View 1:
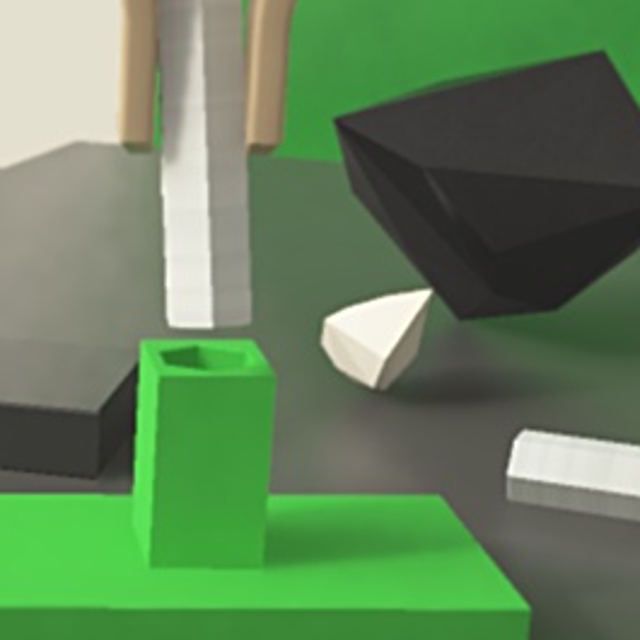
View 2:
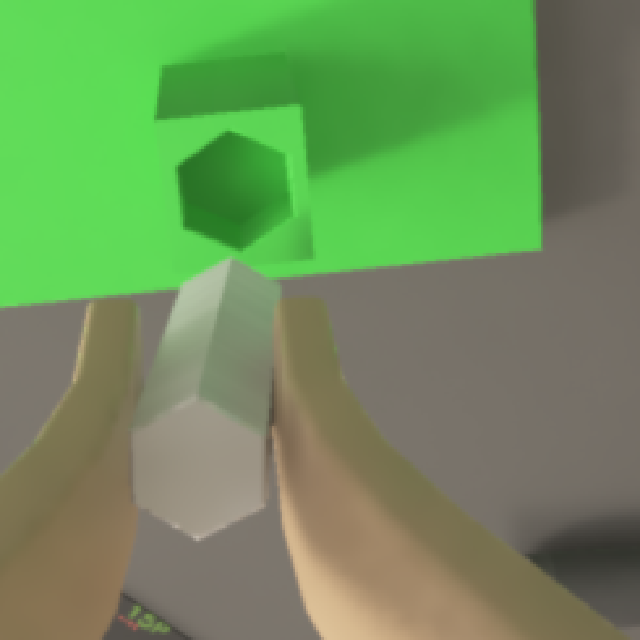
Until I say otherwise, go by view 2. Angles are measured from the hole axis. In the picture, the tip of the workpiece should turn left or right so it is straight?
left

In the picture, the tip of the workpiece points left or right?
right

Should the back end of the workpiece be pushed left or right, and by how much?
Right, 4°

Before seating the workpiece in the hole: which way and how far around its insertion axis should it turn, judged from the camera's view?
counterclockwise 6°

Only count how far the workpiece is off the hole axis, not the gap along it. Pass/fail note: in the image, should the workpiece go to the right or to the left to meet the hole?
To the right

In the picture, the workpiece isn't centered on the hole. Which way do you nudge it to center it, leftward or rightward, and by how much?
Rightward, 1.4 mm

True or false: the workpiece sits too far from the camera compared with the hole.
True

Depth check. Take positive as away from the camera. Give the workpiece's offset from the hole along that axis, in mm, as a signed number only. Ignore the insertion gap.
+11.7

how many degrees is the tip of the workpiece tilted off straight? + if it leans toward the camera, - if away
-7°
